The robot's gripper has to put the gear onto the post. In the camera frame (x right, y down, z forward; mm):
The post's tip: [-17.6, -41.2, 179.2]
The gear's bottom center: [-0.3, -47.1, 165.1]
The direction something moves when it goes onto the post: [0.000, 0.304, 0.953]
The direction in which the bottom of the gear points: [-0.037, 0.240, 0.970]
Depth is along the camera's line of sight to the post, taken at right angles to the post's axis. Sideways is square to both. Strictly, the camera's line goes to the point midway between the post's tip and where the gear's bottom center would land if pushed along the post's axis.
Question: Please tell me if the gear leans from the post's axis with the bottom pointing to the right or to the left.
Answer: left
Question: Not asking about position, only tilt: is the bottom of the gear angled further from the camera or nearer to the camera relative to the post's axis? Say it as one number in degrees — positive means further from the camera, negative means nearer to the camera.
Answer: 4
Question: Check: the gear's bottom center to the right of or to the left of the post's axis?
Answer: right
